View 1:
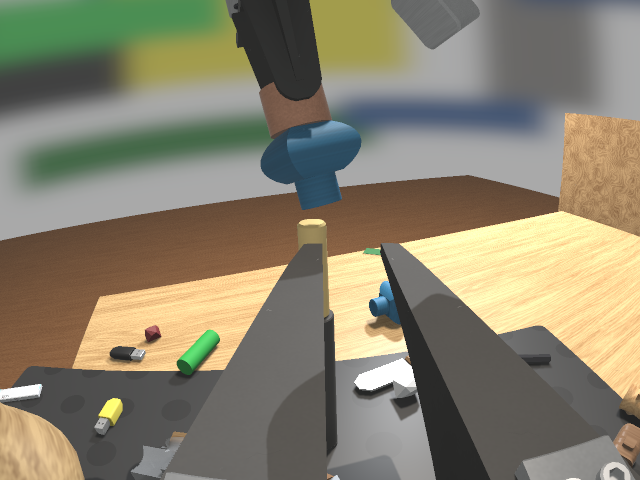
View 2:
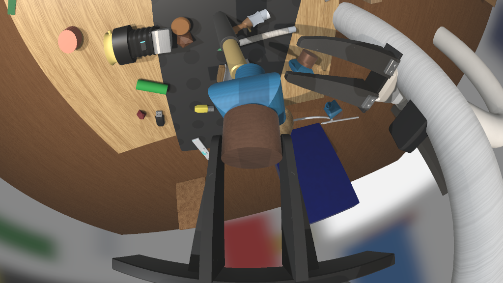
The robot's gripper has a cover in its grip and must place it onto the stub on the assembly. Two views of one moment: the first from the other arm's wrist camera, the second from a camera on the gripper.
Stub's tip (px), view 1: (311, 222)
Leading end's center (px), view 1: (321, 204)
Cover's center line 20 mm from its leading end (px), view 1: (310, 162)
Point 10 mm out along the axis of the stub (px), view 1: (310, 201)
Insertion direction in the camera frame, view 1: [0.04, 0.94, 0.32]
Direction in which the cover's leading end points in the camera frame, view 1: [0.26, 0.95, 0.15]
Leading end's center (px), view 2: (250, 74)
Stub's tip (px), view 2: (240, 73)
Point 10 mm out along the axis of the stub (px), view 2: (243, 81)
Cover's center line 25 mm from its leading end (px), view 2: (250, 104)
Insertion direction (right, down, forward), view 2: [-0.23, -0.79, 0.57]
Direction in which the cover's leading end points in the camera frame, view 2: [-0.01, -0.90, 0.44]
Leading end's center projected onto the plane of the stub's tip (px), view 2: (247, 67)
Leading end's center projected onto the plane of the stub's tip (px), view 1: (322, 223)
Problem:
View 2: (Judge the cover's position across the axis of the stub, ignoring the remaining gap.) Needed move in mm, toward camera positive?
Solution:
-3 mm
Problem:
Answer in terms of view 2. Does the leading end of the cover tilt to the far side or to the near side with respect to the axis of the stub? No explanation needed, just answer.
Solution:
Near side
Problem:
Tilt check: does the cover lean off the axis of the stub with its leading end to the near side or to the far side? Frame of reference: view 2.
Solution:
Near side
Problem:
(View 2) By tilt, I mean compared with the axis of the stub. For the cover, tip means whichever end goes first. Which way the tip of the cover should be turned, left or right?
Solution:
It should be turned to the left.
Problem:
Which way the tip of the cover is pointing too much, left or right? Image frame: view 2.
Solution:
It points too much to the right.
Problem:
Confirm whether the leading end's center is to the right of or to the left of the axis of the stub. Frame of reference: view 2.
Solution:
Right
